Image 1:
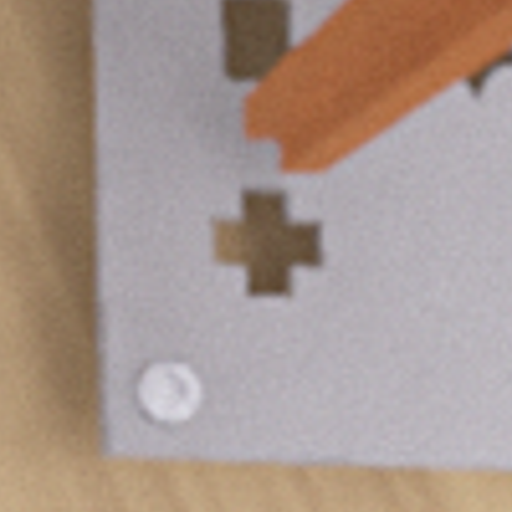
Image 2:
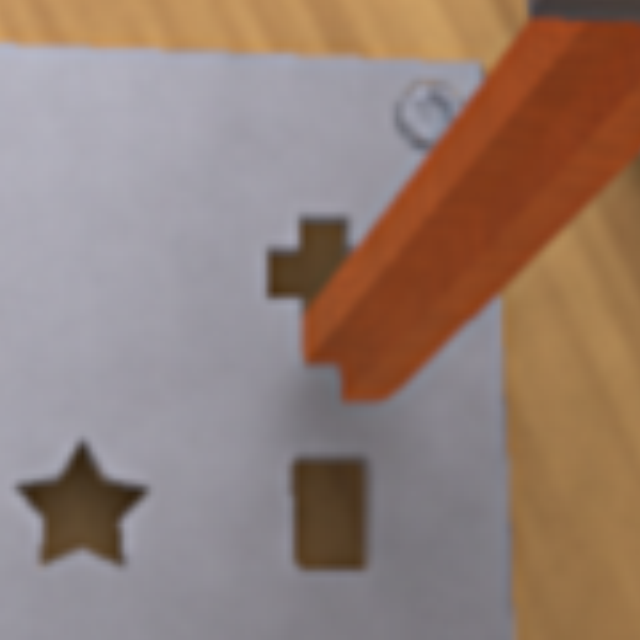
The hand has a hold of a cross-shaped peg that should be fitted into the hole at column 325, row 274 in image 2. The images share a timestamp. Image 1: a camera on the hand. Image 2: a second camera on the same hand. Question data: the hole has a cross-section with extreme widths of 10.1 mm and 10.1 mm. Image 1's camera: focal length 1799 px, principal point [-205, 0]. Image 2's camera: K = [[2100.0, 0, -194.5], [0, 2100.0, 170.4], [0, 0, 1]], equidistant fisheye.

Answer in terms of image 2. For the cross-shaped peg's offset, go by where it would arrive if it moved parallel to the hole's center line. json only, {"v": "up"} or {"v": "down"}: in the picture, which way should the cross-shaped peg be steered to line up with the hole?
{"v": "up"}
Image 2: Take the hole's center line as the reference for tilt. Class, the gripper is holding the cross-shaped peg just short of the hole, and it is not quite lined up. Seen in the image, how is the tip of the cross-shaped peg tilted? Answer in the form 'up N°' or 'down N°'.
down 2.4°
